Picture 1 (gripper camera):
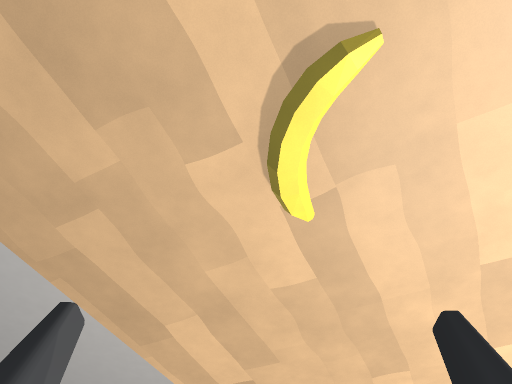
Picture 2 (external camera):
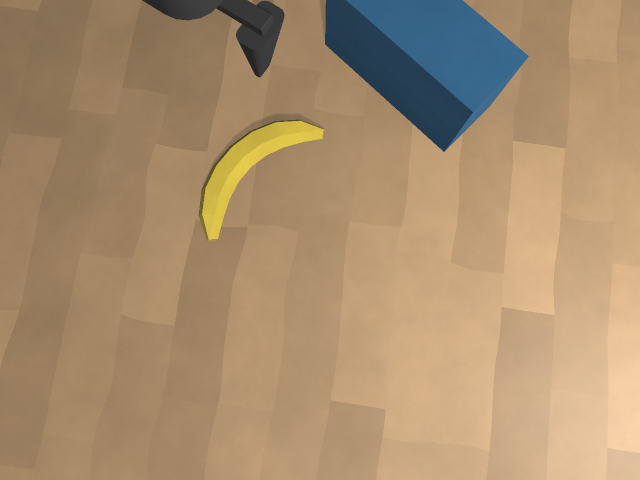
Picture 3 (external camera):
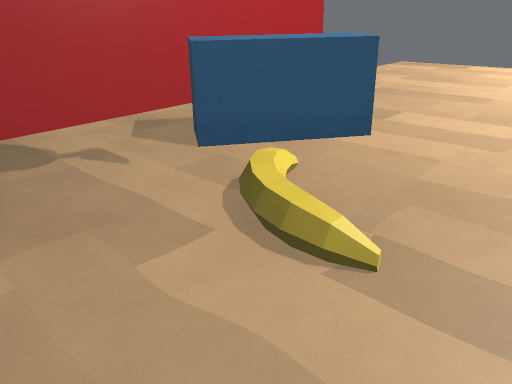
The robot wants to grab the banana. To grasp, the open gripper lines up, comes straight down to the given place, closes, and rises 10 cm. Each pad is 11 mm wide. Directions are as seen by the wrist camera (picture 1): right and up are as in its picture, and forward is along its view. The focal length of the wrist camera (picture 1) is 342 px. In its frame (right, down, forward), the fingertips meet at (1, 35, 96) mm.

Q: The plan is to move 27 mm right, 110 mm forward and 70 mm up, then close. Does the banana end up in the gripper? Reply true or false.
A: false

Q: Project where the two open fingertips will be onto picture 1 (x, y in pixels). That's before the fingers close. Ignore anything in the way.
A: (219, 133) and (385, 136)
